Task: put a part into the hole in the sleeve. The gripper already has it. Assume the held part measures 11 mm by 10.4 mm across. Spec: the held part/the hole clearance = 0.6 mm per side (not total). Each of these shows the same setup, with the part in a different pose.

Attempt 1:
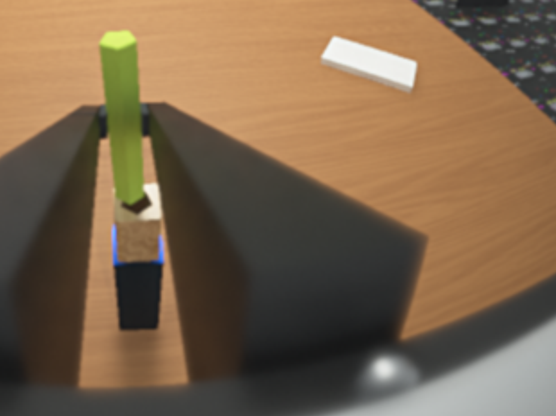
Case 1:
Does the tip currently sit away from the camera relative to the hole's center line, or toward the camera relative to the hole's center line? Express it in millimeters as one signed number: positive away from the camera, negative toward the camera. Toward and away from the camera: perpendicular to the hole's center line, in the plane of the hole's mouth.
4
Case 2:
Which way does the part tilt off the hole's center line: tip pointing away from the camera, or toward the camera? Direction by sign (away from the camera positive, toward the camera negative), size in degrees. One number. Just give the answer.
0
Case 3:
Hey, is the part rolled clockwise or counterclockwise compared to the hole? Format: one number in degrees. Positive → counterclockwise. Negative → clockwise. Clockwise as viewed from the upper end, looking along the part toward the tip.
0
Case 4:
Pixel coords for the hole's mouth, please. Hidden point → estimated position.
(136, 201)

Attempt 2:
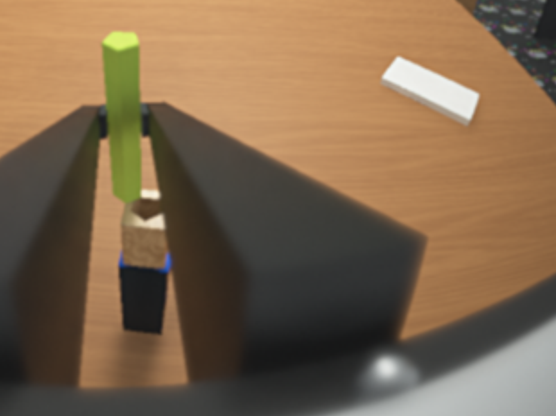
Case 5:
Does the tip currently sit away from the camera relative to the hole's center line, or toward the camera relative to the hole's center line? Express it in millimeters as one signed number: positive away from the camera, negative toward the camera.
7
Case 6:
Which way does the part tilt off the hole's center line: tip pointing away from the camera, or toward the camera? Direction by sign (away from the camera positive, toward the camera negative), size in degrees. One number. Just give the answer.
0
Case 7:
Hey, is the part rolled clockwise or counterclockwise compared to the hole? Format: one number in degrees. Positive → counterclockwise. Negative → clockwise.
1
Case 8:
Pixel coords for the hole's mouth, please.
(147, 208)

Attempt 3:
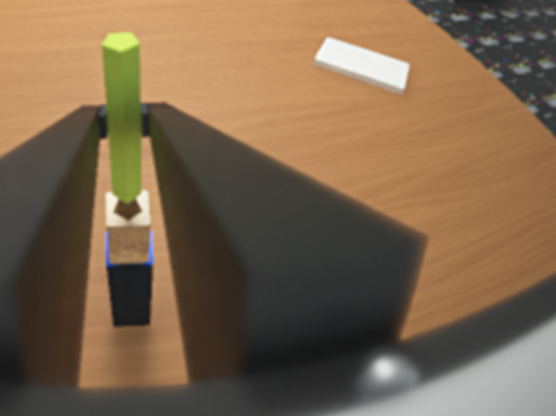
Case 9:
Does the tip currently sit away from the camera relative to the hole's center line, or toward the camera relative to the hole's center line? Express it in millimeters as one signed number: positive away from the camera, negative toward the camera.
0
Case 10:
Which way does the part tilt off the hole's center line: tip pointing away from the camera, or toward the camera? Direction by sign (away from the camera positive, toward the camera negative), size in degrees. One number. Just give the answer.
0
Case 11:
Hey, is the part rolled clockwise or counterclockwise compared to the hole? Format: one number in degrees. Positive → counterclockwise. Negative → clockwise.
0
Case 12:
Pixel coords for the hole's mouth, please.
(127, 208)

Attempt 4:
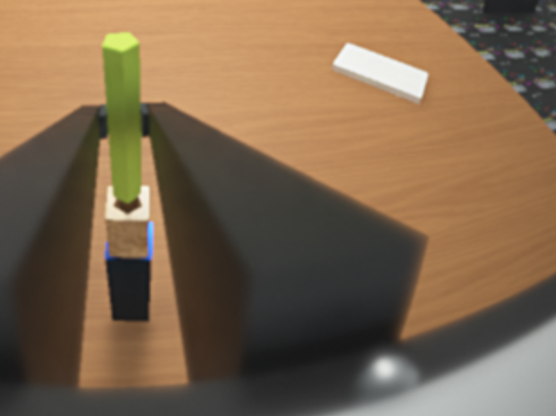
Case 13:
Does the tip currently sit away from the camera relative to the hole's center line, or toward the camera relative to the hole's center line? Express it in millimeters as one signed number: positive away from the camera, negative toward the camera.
-3
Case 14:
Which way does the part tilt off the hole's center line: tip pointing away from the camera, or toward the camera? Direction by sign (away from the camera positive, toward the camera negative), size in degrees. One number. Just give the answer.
0
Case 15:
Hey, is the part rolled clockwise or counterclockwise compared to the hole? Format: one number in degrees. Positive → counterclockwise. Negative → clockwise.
9
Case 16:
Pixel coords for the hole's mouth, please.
(127, 202)

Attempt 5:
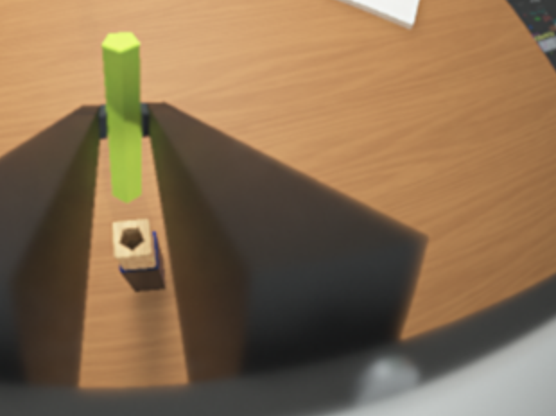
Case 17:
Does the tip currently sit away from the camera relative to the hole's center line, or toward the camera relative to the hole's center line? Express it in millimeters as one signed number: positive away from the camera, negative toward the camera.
3
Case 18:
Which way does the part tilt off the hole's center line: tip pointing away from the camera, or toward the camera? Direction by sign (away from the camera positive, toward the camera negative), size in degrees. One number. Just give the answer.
-15
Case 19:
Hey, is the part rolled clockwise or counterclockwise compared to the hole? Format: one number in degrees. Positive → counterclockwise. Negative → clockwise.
0
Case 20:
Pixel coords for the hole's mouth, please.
(131, 238)

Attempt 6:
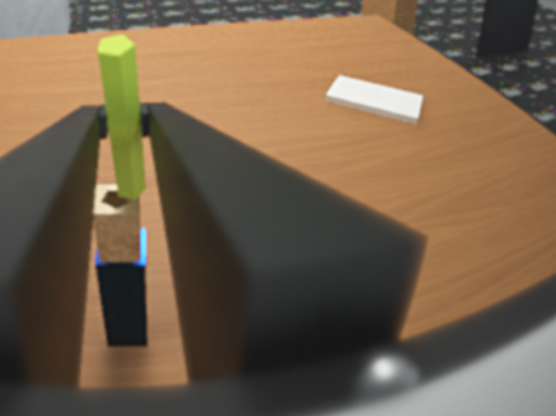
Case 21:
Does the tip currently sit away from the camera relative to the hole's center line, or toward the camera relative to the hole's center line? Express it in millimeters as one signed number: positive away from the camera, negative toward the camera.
2
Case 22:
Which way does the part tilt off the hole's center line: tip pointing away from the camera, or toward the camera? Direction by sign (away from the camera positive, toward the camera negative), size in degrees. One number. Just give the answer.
12
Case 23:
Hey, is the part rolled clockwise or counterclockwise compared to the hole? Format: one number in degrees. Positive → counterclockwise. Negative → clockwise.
14
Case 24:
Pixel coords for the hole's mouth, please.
(116, 198)

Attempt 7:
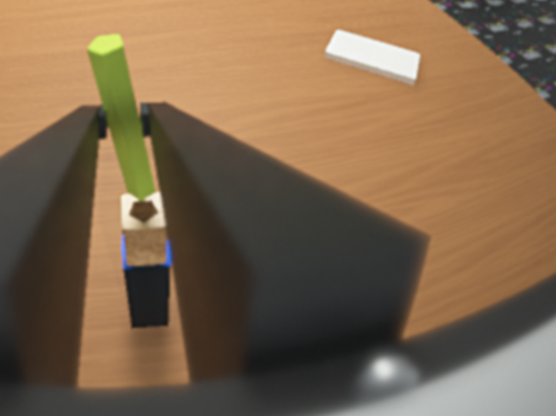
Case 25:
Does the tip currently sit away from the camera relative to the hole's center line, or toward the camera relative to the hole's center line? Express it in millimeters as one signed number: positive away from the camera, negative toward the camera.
2
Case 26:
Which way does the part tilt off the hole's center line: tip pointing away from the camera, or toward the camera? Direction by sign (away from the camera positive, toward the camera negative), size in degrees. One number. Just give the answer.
1
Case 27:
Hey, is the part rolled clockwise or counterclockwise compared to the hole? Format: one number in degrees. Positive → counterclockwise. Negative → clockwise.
-10
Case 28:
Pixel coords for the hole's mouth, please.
(143, 210)

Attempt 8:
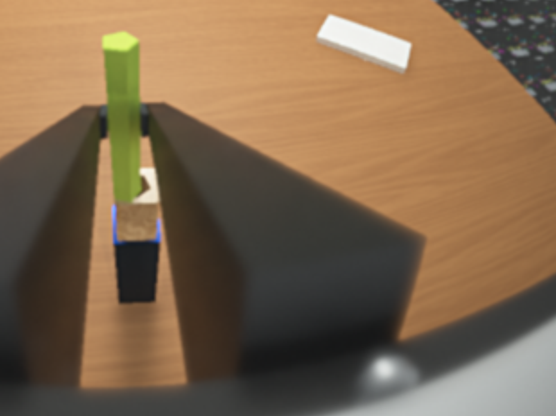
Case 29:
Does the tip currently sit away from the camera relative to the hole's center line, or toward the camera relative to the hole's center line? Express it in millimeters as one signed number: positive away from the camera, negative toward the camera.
-6
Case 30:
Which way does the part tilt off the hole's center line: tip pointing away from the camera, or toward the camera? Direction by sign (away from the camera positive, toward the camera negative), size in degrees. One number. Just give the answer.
-3
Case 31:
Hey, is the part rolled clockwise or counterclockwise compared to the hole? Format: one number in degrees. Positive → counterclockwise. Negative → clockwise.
18
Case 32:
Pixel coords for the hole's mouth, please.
(135, 185)
